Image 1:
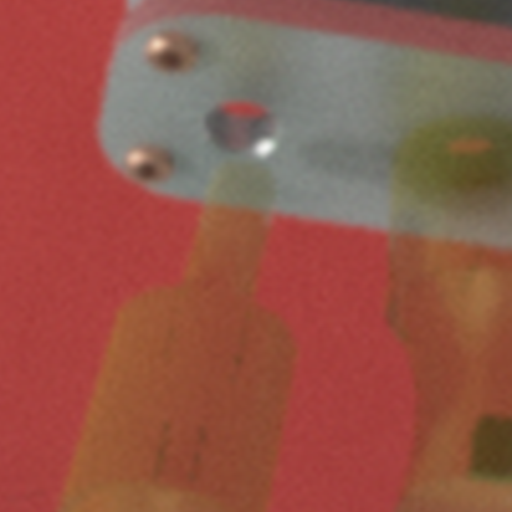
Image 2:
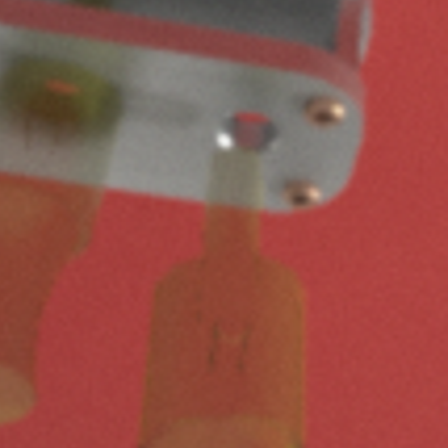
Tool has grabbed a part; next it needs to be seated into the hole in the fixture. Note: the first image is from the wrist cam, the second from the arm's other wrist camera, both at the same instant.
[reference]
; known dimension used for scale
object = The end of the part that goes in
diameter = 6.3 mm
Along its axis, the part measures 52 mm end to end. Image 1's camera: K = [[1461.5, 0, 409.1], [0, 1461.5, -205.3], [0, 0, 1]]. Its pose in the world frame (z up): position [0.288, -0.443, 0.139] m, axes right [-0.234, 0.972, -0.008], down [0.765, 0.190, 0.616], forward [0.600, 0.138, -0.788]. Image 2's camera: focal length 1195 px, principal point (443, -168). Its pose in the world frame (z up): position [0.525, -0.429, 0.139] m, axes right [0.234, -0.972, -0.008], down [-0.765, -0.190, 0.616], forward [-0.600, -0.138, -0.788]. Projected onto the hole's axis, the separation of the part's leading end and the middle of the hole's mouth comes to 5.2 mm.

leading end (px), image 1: (245, 180)
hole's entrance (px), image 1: (241, 128)
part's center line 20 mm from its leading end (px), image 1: (198, 371)
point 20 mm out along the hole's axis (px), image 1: (218, 310)
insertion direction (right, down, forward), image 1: [0.01, -0.62, 0.79]
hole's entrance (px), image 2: (249, 133)
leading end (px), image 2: (235, 162)
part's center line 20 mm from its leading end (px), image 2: (227, 320)
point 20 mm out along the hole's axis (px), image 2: (224, 281)
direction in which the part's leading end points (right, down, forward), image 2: [-0.10, -0.62, 0.78]
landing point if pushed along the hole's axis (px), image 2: (241, 126)
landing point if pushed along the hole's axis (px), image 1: (251, 137)
